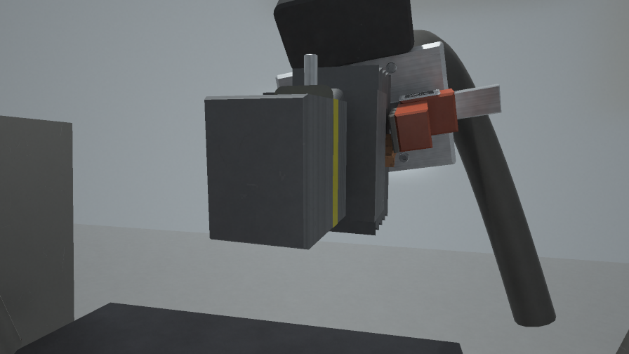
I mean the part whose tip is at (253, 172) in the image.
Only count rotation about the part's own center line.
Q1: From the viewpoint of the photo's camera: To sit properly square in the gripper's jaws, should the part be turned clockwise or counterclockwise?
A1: Counterclockwise

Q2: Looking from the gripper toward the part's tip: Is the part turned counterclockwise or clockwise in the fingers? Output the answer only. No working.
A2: Counterclockwise

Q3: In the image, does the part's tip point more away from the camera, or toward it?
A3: Toward
